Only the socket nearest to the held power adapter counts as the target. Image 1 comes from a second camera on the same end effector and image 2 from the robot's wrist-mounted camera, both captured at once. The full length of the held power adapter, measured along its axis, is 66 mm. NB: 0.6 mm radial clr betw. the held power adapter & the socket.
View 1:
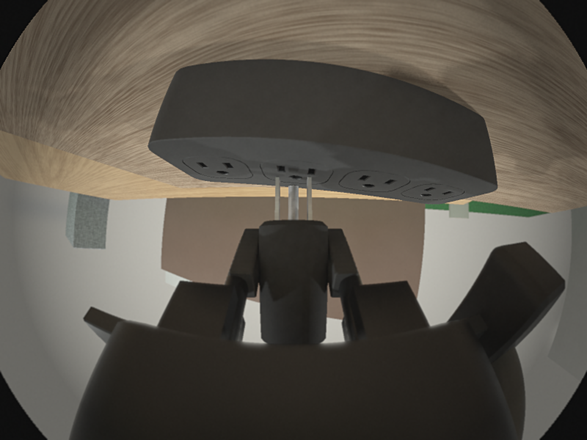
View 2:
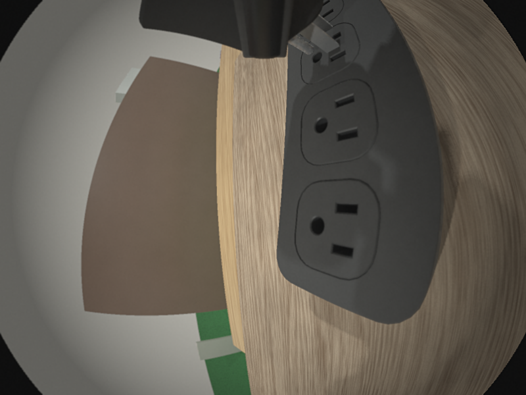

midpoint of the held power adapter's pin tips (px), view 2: (321, 44)
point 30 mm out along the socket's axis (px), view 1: (290, 242)
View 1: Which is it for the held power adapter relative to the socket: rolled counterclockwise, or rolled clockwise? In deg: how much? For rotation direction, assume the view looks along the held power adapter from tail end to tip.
counterclockwise, 1°
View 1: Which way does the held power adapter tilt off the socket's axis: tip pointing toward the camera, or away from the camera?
away
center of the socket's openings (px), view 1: (296, 173)
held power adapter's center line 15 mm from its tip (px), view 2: (294, 26)
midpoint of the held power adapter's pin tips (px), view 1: (293, 182)
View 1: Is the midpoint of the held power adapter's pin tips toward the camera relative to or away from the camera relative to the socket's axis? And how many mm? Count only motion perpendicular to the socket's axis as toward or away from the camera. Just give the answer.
toward, 0.6 mm
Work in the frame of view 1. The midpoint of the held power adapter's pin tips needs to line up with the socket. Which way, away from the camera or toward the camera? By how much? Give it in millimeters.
away, 0.6 mm
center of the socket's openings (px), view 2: (326, 51)
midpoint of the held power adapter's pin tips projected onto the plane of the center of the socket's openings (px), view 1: (294, 173)
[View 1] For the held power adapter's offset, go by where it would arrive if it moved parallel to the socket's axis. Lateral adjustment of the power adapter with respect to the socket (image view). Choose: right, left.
Right
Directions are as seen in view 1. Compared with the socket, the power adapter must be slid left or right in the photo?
Right
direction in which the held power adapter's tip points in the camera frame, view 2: [0.82, 0.00, 0.57]
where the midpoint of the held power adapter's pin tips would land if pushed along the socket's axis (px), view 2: (327, 49)
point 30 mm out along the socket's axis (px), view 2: (267, 13)
